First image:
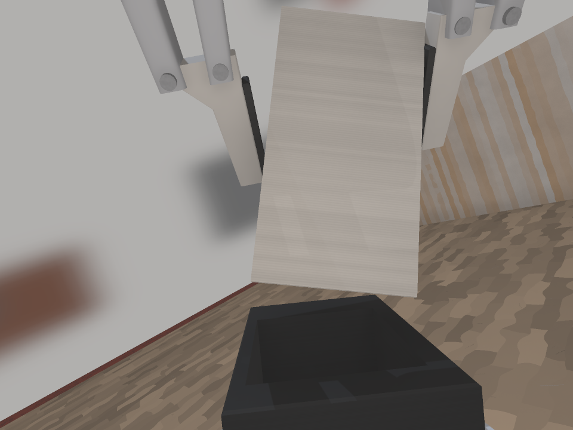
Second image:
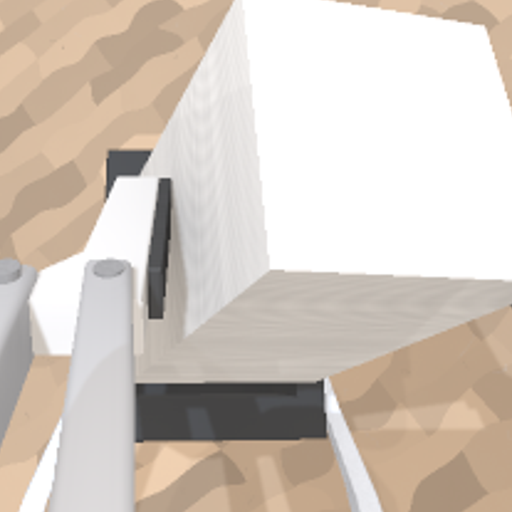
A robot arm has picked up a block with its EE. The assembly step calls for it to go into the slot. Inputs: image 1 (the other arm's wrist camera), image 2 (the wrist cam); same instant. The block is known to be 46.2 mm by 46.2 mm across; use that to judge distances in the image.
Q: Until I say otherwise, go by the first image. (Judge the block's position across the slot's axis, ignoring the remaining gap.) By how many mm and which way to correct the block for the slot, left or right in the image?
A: 1 mm left

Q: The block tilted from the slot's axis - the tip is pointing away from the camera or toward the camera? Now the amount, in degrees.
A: 11 deg toward

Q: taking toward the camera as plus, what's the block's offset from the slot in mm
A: -3 mm

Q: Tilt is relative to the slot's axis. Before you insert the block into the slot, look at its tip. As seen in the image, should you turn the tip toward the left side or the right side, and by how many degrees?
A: The right side, 10 degrees

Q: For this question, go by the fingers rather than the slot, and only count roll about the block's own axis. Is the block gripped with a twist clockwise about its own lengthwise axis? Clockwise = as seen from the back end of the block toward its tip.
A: No

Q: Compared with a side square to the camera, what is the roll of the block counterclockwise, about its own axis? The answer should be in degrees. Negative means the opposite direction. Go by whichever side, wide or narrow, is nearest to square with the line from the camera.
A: 9
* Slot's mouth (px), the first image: (323, 337)
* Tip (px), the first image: (321, 284)
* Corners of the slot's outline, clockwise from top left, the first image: (257, 320), (372, 308), (428, 365), (245, 385)
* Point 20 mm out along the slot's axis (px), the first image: (318, 279)
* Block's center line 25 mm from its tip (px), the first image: (327, 213)
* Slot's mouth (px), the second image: (206, 302)
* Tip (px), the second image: (218, 285)
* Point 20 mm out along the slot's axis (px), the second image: (215, 295)
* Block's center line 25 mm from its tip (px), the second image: (254, 254)
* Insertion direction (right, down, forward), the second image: [-0.10, 0.36, 0.93]
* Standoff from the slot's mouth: 17 mm
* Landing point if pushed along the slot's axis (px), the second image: (210, 292)
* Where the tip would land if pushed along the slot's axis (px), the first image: (326, 334)
